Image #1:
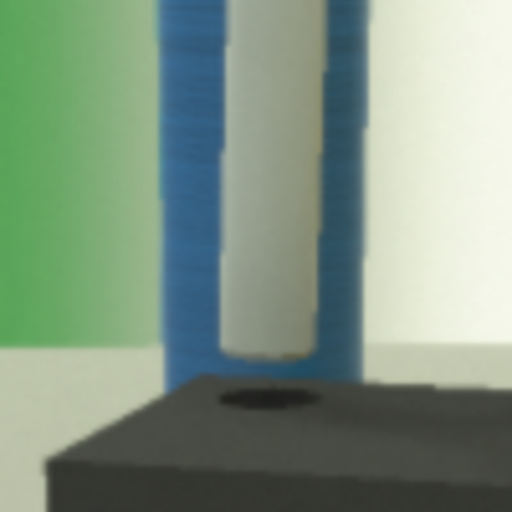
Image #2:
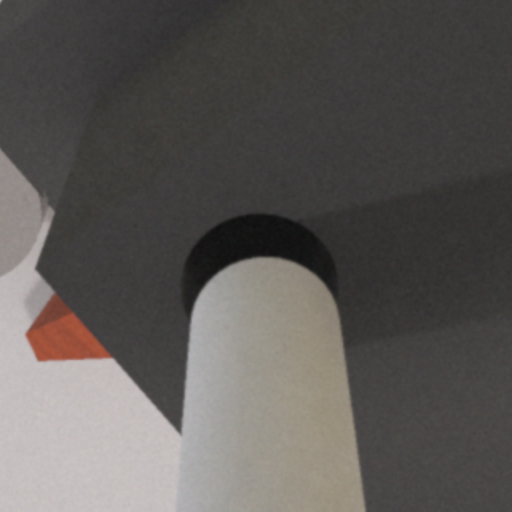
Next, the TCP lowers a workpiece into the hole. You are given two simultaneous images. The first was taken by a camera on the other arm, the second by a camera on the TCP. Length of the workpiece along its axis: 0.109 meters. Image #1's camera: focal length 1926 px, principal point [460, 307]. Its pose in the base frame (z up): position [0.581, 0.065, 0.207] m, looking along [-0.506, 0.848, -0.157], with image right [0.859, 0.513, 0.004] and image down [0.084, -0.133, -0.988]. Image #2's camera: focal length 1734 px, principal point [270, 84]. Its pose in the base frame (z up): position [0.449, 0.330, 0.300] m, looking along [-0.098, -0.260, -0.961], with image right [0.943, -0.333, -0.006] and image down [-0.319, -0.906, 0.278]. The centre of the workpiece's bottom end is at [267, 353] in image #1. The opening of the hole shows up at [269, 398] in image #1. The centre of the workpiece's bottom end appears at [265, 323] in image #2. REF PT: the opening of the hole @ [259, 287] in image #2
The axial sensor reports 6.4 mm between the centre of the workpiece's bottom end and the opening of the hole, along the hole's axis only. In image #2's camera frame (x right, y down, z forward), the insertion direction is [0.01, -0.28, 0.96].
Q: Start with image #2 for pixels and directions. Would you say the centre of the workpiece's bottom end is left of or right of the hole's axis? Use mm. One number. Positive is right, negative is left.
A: 0.6
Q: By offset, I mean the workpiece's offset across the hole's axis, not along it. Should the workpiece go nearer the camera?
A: Yes
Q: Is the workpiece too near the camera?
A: No
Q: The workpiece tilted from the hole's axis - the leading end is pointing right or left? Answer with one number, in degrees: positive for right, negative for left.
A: -1
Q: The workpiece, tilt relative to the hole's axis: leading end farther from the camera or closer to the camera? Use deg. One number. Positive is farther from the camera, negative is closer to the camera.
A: 2
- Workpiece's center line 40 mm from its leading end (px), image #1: [275, 55]
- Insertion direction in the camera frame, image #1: [0.00, 0.99, 0.16]
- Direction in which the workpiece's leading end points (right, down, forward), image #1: [-0.04, 0.99, 0.15]
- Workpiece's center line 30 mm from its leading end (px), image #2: [269, 485]
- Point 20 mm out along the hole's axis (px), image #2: [256, 386]
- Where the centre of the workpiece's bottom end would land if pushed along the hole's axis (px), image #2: [265, 294]
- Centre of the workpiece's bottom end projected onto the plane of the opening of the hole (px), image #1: [267, 399]
